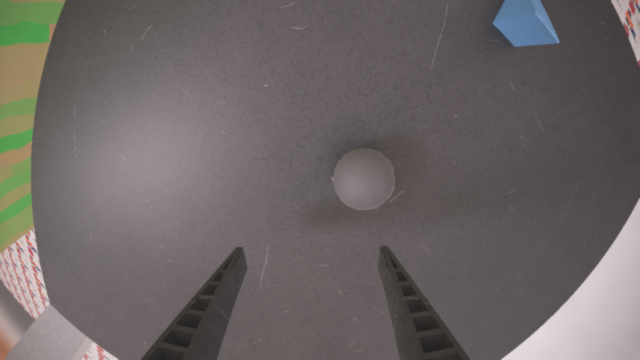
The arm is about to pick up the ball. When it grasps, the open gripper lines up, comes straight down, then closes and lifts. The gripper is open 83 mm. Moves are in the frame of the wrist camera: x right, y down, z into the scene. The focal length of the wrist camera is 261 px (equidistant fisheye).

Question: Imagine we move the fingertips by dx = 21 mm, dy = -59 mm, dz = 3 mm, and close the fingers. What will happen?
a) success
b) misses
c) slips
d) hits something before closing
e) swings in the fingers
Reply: a

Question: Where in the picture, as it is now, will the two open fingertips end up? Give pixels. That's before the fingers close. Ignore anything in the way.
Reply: [278, 163] and [412, 160]

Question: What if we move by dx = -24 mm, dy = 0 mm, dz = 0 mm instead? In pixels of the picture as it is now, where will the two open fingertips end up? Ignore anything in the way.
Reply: [211, 255] and [340, 258]
